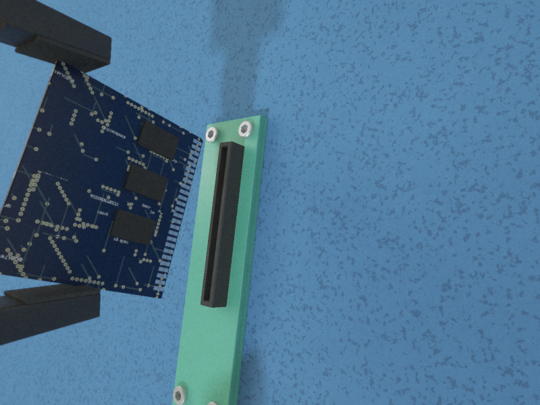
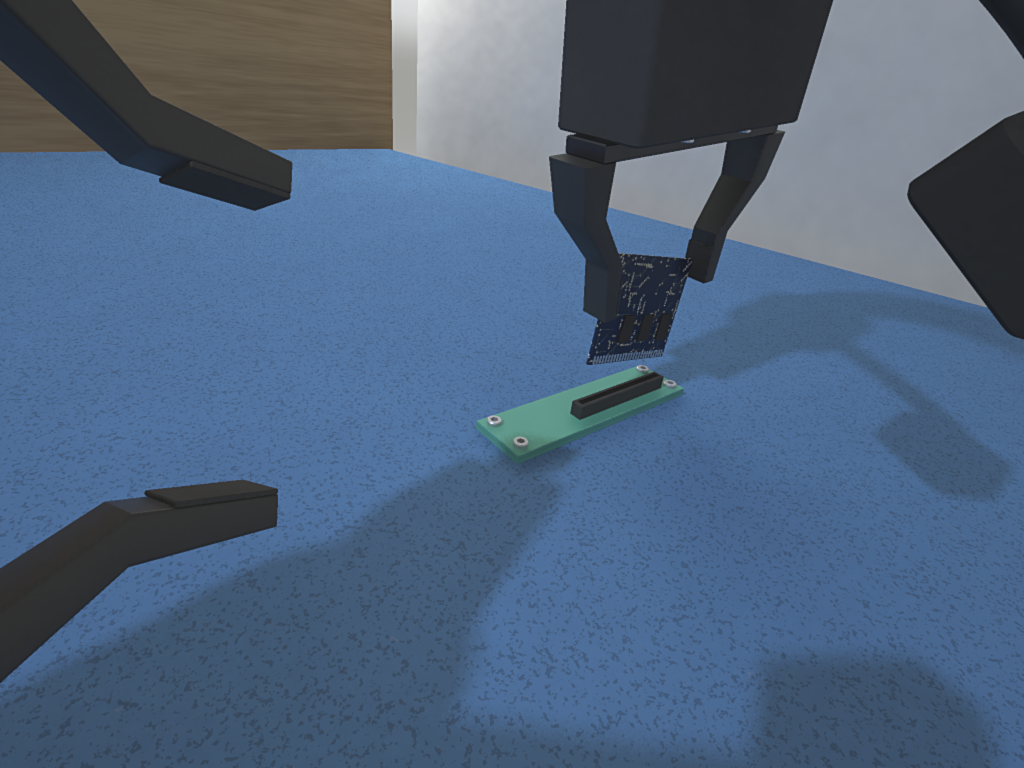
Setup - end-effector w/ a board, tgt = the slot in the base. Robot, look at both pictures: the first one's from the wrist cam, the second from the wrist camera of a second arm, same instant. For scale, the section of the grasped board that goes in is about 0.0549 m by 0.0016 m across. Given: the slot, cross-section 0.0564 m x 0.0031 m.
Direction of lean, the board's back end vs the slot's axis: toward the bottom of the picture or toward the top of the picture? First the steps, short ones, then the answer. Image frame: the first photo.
Leading end at [182, 215]
30 mm back along its center line: [96, 185]
If it were straight, that would be at [95, 200]
The difference has a component of 15.6 px toward the top of the picture
At about 3.63 px/mm, that's 15.6 / 3.63 = 4.3 mm
Its back end leans asin(4.3 / 30) = 8° that way, so its leading end points toward the bottom of the picture
=> Up
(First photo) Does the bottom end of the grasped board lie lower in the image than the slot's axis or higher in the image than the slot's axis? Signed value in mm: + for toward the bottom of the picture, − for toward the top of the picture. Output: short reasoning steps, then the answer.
Leading end at [182, 215], slot at [215, 222]
Gap along the axis ≈ 14.8 mm
Pushed straight in, it lands at [214, 221]
Its miss has a component of 0.8 px toward the top of the picture
Scale that way ≈ 2.77 px/mm
Offset = 0.8 / 2.77 = 0.3 mm
=> -0.3
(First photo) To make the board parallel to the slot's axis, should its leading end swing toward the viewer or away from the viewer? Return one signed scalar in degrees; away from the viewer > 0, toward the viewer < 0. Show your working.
If it were straight, the board would be seen about 52° from end-on
It's seen about 55° from end-on
Its back end leans 55 - 52 = 3° away from the viewer, so its leading end points toward the viewer
=> 3
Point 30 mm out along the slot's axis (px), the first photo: [143, 210]
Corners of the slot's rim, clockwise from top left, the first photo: [221, 146], [227, 145], [209, 302], [203, 300]
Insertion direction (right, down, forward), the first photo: [0.62, 0.15, 0.77]
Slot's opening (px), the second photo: [620, 387]
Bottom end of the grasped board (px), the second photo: [626, 360]
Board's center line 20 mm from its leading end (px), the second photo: [638, 319]
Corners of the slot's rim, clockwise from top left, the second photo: [577, 401], [654, 373], [659, 375], [582, 404]
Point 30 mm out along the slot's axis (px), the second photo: [633, 331]
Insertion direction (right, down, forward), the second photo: [-0.10, 0.86, 0.49]
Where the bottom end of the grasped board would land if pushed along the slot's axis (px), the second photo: [620, 386]
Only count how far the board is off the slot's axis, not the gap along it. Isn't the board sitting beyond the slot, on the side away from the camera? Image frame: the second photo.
Yes
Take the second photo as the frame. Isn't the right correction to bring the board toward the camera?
Yes
